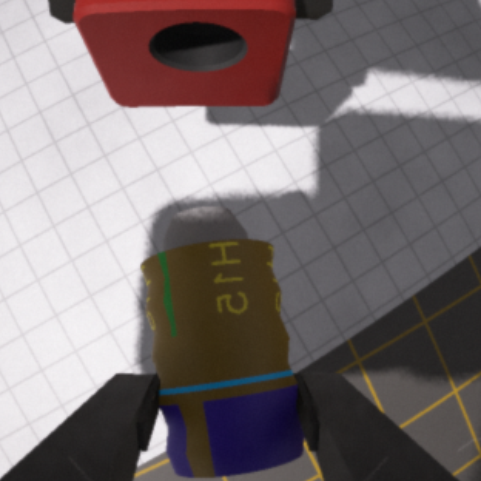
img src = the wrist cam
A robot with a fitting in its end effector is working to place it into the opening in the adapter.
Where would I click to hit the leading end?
(201, 216)

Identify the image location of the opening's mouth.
(198, 48)

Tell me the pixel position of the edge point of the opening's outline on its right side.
(242, 50)

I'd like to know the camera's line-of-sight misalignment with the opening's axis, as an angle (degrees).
59

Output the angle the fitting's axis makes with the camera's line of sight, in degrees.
72

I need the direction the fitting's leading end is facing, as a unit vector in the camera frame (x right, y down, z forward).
[-0.16, -0.96, 0.23]

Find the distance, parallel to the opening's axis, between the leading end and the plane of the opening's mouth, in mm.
26.8 mm

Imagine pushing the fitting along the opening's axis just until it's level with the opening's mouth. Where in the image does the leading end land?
(203, 75)

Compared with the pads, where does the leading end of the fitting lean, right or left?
Left

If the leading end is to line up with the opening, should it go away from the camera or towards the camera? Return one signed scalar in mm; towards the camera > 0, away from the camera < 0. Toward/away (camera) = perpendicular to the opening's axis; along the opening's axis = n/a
9.6

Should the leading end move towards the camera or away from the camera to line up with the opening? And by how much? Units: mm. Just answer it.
9.6 mm towards

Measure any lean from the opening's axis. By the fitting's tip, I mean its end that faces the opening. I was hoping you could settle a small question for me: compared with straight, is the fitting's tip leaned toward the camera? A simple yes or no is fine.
No

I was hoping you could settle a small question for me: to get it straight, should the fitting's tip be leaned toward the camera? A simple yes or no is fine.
Yes

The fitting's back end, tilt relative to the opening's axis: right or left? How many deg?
9° right

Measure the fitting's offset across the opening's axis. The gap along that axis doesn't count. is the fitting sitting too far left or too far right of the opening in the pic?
too far right

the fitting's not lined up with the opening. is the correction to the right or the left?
to the left
